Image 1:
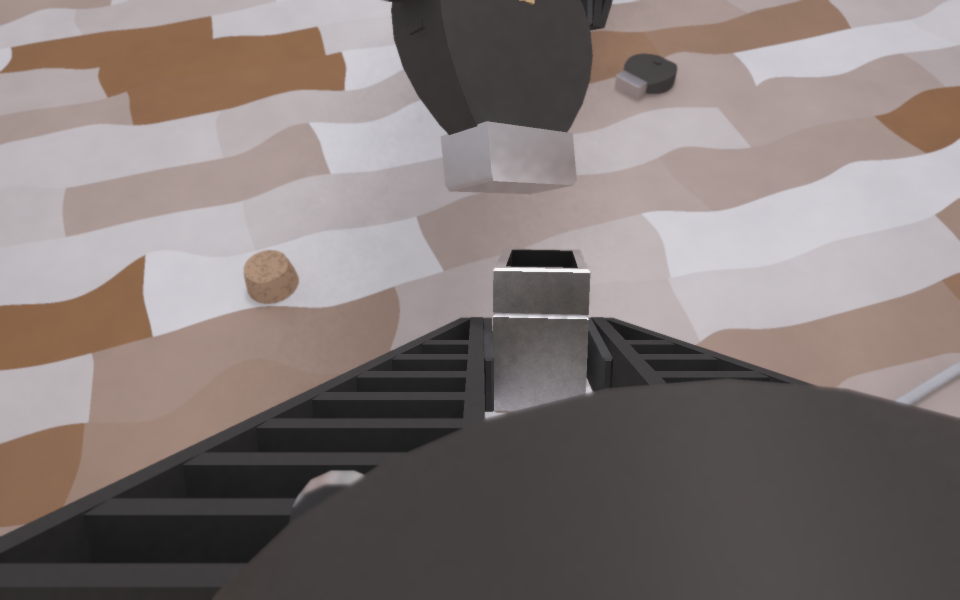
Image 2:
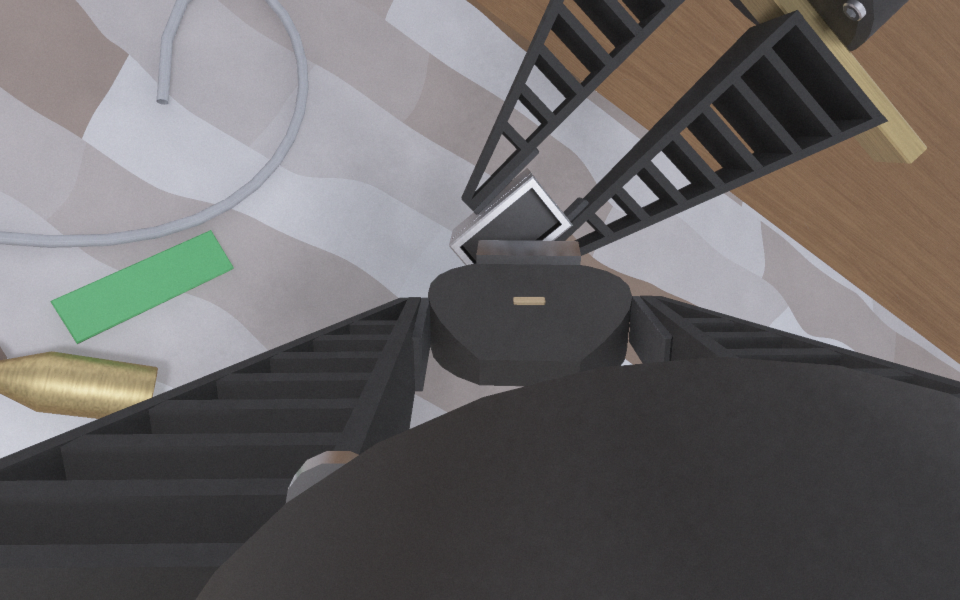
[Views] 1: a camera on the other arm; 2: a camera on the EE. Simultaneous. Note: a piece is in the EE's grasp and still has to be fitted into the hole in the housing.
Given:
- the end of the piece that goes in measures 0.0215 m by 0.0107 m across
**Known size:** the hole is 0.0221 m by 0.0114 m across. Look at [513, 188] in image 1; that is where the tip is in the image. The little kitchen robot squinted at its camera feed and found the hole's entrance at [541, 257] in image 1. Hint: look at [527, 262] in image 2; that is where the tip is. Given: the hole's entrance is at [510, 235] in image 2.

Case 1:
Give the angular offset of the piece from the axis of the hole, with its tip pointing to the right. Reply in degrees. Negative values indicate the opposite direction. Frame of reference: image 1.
6

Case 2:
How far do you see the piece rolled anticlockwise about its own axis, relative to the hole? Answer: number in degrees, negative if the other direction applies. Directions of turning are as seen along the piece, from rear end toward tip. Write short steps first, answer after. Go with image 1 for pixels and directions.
Across its tip, its midline runs from [492, 192] to [536, 183]
Matched to the hole, that would run from [483, 191] to [543, 185]
So it's rolled about 40° clockwise
Final answer: -40

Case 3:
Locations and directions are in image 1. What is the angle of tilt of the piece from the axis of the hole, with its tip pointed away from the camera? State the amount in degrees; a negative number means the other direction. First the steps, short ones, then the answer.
If it were straight, the piece would be seen about 88° from end-on
It's seen about 97° from end-on
Its rear end leans 97 - 88 = 9° further from the camera, so its tip points nearer to the camera
Final answer: -9

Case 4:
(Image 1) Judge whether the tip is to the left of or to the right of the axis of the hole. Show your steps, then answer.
Tip at [513, 188], hole at [541, 257]
Gap along the axis ≈ 11.9 mm
Pushed straight in, it lands at [512, 257]
Its miss has a component of 29.3 px to the left
Scale that way ≈ 5.79 px/mm
Offset = 29.3 / 5.79 = 5.1 mm
Final answer: Left
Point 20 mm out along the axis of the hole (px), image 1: [544, 139]
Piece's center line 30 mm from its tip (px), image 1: [497, 10]
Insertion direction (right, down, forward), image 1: [-0.01, 0.98, 0.20]
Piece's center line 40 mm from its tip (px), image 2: [529, 355]
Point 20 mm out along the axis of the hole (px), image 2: [514, 252]
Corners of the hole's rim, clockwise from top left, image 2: [459, 247], [532, 187], [562, 224], [489, 282]
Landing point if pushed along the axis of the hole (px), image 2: [524, 251]
